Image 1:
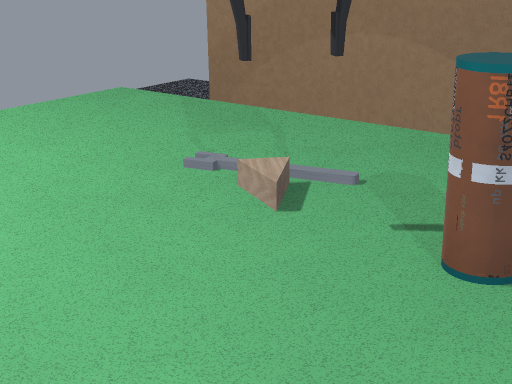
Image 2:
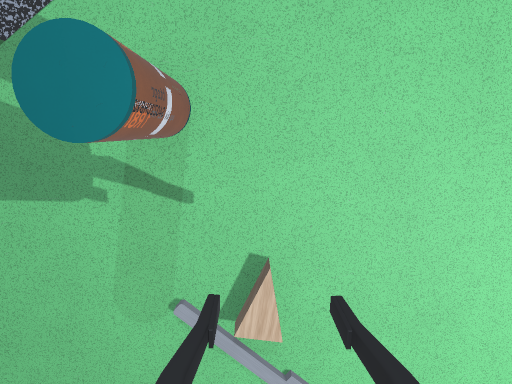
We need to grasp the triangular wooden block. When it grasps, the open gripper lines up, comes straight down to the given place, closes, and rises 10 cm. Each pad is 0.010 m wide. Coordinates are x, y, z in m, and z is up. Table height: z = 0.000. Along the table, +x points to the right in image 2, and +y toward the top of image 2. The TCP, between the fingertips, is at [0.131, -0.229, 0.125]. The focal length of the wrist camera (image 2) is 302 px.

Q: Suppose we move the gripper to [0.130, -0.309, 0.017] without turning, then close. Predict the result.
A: It's held firmly, and lifts cleanly.

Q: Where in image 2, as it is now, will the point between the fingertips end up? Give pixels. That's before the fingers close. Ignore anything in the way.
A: [264, 317]

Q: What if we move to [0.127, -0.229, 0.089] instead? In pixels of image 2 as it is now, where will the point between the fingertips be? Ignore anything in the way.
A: [264, 273]

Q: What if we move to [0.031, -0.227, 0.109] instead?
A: [105, 287]
